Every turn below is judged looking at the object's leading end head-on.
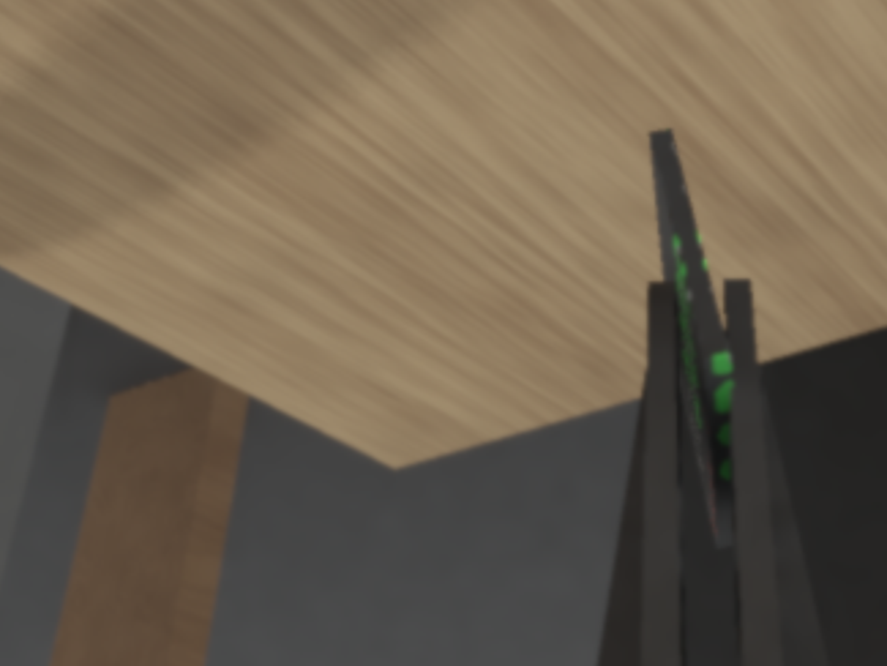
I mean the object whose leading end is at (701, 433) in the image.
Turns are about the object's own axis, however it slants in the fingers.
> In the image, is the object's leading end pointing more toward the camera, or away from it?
away

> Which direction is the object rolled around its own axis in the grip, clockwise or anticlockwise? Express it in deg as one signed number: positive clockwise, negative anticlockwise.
10.1
